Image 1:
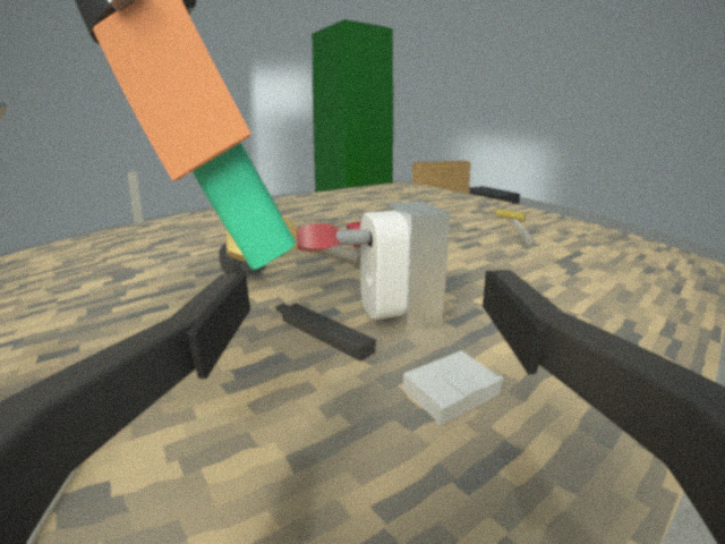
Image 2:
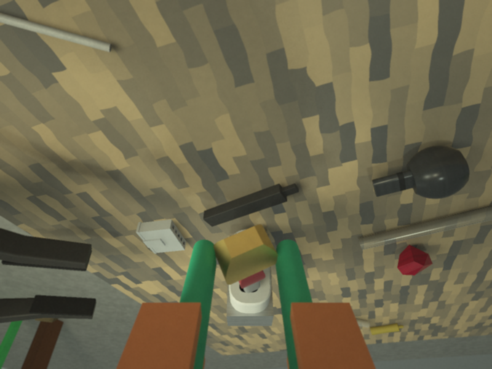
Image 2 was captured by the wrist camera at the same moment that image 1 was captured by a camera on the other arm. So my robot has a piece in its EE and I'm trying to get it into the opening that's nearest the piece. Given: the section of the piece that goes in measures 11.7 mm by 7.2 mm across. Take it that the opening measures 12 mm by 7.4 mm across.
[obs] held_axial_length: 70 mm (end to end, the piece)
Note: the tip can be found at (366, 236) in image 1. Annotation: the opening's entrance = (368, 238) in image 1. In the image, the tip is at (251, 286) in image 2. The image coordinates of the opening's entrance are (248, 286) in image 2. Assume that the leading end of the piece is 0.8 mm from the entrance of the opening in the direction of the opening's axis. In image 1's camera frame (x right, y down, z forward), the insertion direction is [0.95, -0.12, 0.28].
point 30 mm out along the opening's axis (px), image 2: (249, 265)

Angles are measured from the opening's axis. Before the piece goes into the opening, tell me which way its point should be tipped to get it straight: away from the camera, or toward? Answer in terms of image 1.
Toward
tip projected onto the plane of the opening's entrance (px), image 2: (251, 286)
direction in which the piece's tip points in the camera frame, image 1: [0.92, -0.05, 0.38]

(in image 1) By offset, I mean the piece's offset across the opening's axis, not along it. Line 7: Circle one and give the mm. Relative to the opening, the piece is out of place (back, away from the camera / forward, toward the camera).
Back, away from the camera, 2 mm

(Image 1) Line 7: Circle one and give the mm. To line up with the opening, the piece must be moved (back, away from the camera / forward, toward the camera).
Forward, toward the camera, 2 mm
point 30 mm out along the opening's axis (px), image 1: (311, 244)

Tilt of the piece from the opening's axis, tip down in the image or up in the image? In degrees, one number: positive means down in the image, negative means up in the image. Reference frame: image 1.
4.1

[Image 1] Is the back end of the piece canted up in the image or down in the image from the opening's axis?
up

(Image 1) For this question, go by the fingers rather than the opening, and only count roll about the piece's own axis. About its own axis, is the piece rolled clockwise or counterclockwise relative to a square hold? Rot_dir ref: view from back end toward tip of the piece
counterclockwise

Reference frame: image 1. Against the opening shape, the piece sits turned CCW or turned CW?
CCW

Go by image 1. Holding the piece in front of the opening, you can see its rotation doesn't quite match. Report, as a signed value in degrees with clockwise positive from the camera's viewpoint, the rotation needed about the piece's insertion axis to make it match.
+23.3 degrees
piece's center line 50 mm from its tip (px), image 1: (269, 239)
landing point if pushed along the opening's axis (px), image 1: (367, 236)
